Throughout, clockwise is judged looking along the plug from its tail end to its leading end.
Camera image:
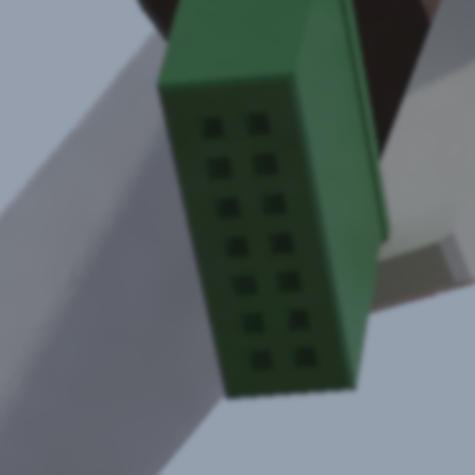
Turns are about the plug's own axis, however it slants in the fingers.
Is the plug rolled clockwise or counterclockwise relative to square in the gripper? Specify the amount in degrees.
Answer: counterclockwise, 15°
